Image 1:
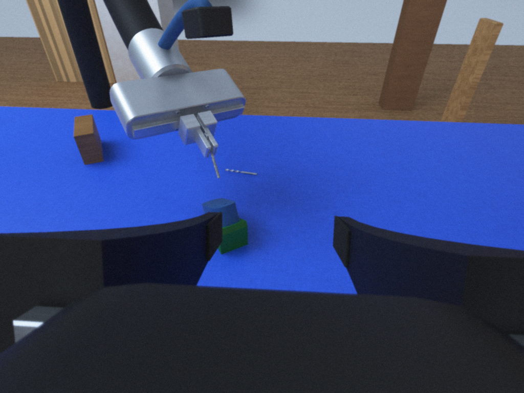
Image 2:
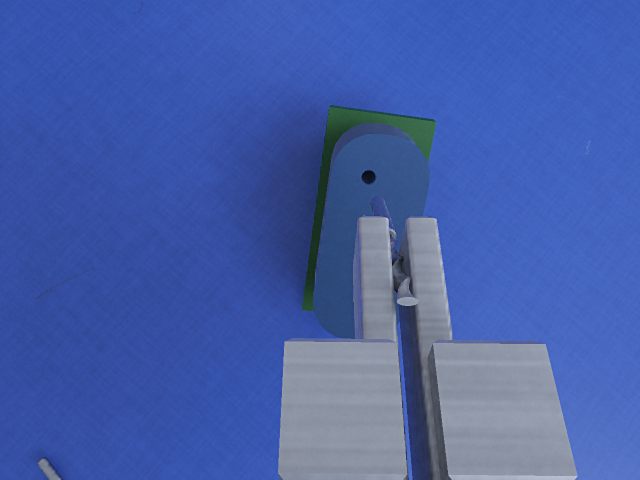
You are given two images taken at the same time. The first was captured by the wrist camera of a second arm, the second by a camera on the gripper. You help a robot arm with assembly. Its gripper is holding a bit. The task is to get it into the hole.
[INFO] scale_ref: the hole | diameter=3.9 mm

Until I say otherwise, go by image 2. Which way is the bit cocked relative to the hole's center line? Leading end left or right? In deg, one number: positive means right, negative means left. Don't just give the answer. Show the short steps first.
Leading end at [377, 202]
30 mm back along its center line: [392, 251]
If it were straight, that would be at [389, 247]
The difference has a component of 3.1 px right
At about 5.56 px/mm, that's 3.1 / 5.56 = 0.6 mm
Its tail end leans asin(0.6 / 30) = 1° that way, so its leading end points left
So: -1
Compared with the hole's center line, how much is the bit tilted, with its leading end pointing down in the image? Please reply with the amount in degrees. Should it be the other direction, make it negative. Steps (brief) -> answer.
Leading end at [377, 202]
30 mm back along its center line: [392, 251]
If it were straight, that would be at [389, 247]
The difference has a component of 4.1 px down in the image
At about 5.21 px/mm, that's 4.1 / 5.21 = 0.8 mm
Its tail end leans asin(0.8 / 30) = 2° that way, so its leading end points up in the image
So: -2
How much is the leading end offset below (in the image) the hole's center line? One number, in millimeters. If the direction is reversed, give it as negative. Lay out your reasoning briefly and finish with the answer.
Leading end at [377, 202], hole at [368, 177]
Gap along the axis ≈ 29.3 mm
Pushed straight in, it lands at [370, 174]
Its miss has a component of 2.9 px up in the image
Scale that way ≈ 3.54 px/mm
Offset = 2.9 / 3.54 = 0.8 mm
So: -0.8
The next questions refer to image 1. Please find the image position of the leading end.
[218, 178]
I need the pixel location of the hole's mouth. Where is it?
[225, 203]
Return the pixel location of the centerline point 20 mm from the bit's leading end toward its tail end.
[213, 160]
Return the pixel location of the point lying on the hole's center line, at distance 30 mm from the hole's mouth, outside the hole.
[218, 177]
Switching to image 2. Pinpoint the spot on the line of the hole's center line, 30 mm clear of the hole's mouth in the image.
[376, 207]
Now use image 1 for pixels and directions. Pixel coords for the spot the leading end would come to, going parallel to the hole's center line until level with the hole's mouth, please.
[225, 203]
